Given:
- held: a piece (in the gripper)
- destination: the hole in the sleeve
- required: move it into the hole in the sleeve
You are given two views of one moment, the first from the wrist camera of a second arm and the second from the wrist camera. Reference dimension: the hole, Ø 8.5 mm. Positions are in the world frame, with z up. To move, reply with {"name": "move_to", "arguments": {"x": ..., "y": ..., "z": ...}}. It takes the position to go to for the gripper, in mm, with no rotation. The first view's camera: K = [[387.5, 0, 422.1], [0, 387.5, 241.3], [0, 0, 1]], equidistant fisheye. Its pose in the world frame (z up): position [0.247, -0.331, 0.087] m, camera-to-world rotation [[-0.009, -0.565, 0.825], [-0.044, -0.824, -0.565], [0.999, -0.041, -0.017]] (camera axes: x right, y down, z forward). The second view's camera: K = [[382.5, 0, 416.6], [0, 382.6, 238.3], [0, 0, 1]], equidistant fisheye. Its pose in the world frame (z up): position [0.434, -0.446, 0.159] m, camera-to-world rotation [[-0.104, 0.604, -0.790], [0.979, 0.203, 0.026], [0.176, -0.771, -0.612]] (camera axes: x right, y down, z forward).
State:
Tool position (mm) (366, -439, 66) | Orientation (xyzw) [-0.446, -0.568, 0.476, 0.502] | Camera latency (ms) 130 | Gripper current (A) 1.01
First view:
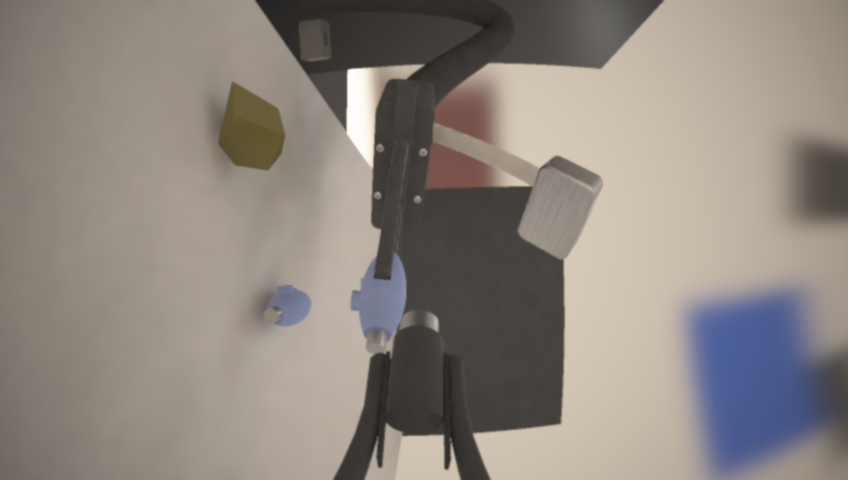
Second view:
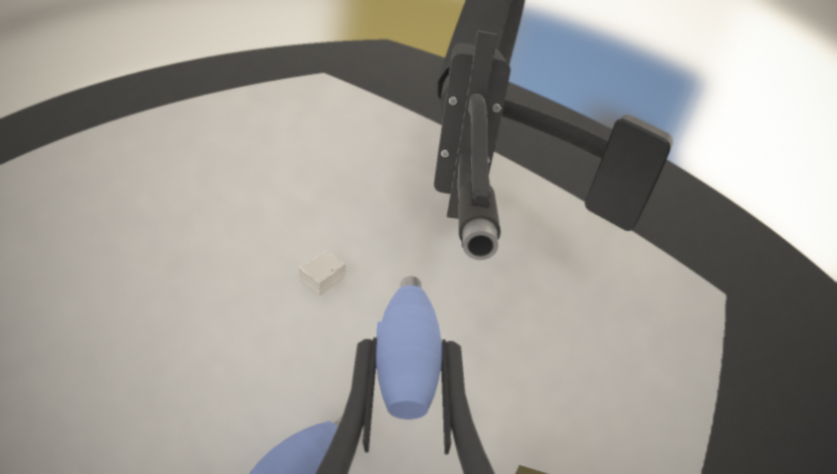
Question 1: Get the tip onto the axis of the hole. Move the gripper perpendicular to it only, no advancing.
{"name": "move_to", "arguments": {"x": 365, "y": -419, "z": 83}}
